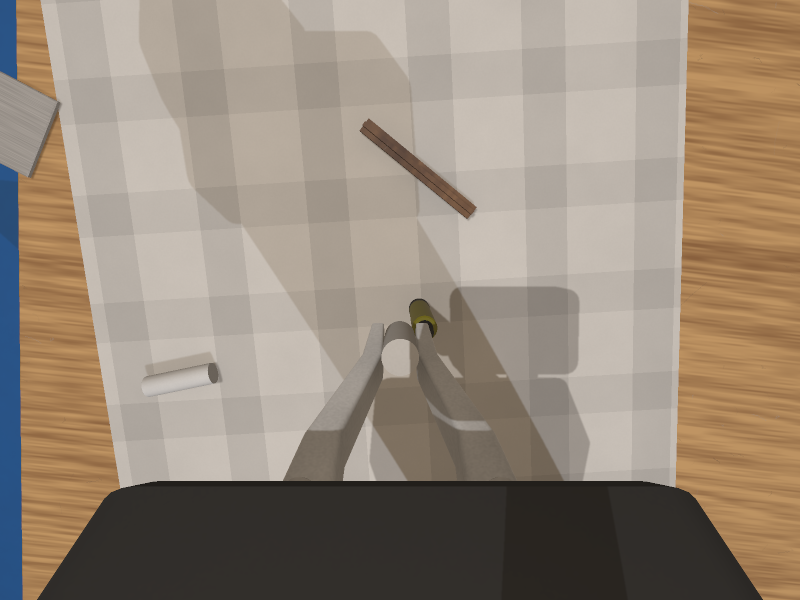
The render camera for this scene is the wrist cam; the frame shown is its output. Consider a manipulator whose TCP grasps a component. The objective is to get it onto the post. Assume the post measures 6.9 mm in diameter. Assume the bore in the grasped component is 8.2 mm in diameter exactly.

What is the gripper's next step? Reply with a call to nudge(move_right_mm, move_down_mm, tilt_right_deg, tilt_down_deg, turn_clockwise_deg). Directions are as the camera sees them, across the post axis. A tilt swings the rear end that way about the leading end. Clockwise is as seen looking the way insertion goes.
nudge(10.1, 0.3, 0, 2, 0)
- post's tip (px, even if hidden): (426, 335)
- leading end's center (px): (399, 335)
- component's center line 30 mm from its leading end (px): (400, 353)
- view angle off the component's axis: 10°
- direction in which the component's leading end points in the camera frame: [0.00, -0.10, 1.00]
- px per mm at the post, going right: 2.7

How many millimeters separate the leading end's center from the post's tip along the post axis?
Hard to tell when looking along the axis: roughly 0 to 15 mm. A look from the side would settle it.
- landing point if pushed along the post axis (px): (399, 335)
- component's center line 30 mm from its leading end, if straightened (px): (399, 357)
